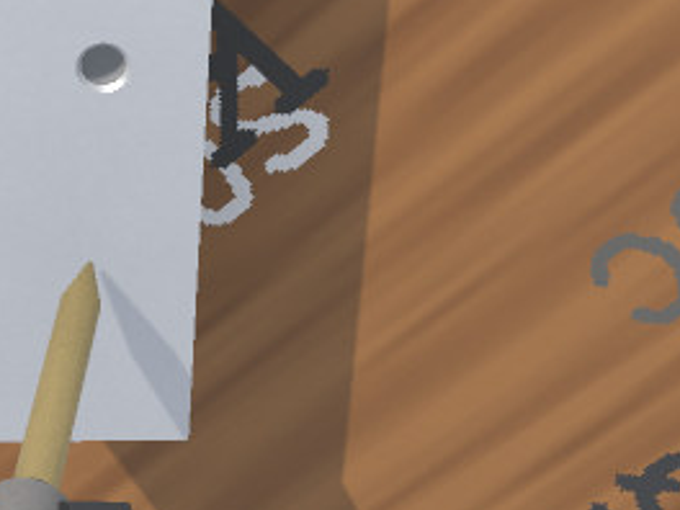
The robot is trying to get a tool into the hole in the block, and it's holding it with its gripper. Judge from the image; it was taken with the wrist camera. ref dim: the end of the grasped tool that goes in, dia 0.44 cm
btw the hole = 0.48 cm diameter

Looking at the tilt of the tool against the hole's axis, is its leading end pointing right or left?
right
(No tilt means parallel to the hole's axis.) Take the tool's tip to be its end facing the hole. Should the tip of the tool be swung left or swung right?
It should be swung left.
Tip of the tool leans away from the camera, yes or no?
No
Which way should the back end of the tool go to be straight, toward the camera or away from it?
Toward the camera, by 6°.
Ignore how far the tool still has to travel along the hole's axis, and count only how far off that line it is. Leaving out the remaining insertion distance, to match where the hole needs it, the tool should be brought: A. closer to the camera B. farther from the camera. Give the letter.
A
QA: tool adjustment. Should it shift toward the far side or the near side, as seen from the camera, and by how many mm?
Near side, 23.3 mm
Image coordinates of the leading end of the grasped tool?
[90, 263]
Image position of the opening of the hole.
[103, 67]
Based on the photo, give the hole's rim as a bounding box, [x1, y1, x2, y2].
[81, 47, 125, 87]
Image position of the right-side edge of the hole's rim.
[125, 66]
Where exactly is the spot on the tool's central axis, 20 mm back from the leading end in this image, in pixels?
[58, 392]
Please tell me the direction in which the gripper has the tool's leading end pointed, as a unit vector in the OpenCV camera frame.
[0.17, -0.48, 0.86]
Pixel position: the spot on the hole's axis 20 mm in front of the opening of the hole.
[112, 164]
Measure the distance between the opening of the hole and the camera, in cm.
18.4 cm
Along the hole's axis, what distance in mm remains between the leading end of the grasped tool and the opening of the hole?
1.3 mm
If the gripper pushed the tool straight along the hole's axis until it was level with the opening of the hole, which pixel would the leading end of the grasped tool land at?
[89, 257]
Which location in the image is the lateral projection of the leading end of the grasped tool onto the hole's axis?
[103, 73]
